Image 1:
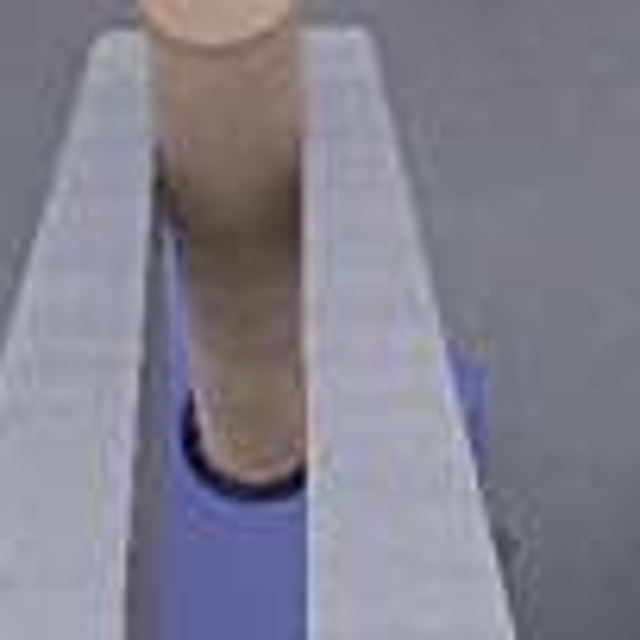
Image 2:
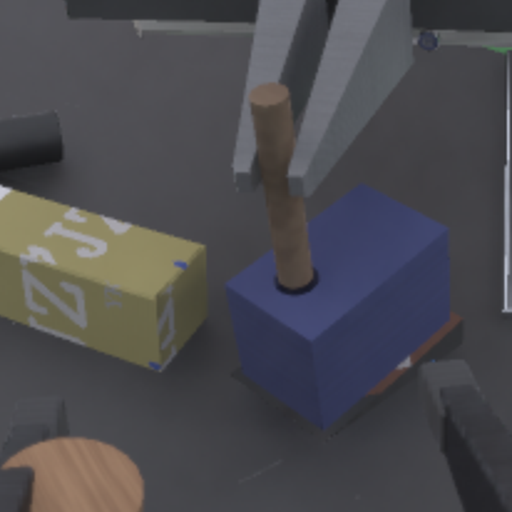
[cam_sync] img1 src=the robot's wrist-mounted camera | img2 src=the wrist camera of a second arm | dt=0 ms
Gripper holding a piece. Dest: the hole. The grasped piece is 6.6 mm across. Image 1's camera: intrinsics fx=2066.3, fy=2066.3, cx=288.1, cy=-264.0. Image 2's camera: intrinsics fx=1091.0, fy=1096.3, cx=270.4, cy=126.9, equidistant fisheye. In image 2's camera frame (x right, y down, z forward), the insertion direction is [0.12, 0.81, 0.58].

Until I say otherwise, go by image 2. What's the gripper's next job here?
It's lined up and straight, so slide it straight in.
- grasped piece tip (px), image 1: (259,423)
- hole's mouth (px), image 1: (257,428)
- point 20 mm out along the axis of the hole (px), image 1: (238,243)
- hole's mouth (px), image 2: (296,279)
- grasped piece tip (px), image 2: (295,275)
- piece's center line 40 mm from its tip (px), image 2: (269,96)
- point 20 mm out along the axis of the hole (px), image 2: (284,195)
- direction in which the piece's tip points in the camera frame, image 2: [0.12, 0.81, 0.58]
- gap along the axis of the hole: 0.8 mm
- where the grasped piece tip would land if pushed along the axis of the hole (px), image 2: (295,278)
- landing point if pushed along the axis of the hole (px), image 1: (259,430)
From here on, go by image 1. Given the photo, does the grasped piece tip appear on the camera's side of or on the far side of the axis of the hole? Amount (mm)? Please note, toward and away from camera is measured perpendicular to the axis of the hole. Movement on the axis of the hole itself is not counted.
camera's side, 0.1 mm
